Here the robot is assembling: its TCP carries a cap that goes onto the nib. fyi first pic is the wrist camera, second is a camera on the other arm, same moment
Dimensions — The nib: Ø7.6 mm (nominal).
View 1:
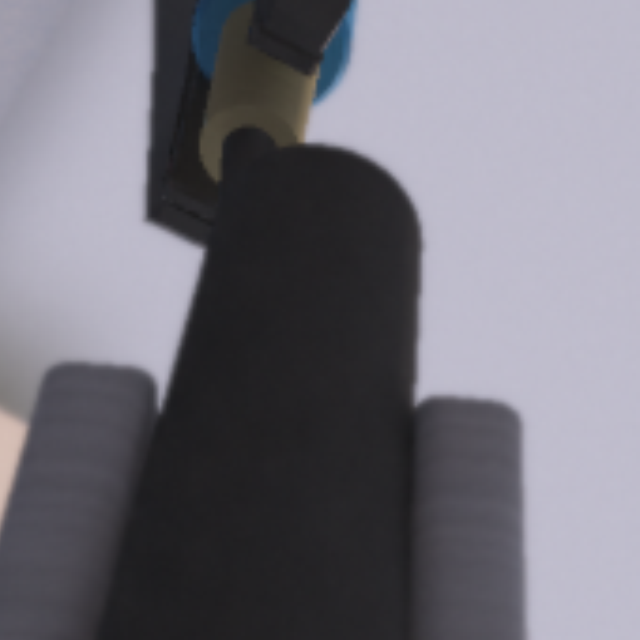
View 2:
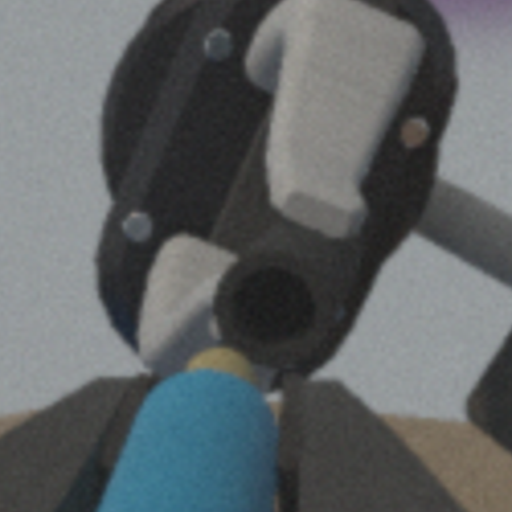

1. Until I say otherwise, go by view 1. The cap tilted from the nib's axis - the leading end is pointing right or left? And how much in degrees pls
1° right

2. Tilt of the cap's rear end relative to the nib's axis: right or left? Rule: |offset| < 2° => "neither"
neither

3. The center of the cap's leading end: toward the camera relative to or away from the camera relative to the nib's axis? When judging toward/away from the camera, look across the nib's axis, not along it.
toward

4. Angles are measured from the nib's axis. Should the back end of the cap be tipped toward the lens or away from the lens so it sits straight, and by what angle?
Away from the lens, 6°

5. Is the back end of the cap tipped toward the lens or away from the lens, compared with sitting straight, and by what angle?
Toward the lens, 6°

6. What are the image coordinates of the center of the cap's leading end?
x=318, y=239

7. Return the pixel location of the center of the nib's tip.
x=233, y=234

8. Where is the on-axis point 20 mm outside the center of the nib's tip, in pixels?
x=192, y=436

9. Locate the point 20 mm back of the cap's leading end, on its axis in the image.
x=290, y=415

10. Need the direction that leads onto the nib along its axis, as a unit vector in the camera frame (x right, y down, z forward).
[0.00, -0.66, 0.75]

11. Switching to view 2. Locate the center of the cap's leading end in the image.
x=272, y=309

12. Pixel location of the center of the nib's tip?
x=226, y=354

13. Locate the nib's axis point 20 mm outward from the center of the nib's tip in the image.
x=237, y=309

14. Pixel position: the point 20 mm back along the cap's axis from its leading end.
x=294, y=279

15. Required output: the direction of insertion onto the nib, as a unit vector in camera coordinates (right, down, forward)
[0.00, 0.12, -0.99]

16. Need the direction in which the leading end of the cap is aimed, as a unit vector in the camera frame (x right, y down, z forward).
[-0.10, 0.06, -0.99]

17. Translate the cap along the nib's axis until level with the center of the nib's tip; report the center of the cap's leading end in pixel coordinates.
x=271, y=317

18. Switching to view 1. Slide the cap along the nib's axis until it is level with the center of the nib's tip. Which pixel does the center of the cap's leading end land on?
x=322, y=207

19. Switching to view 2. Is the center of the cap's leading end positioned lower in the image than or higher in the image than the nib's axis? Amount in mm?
3.9 mm higher
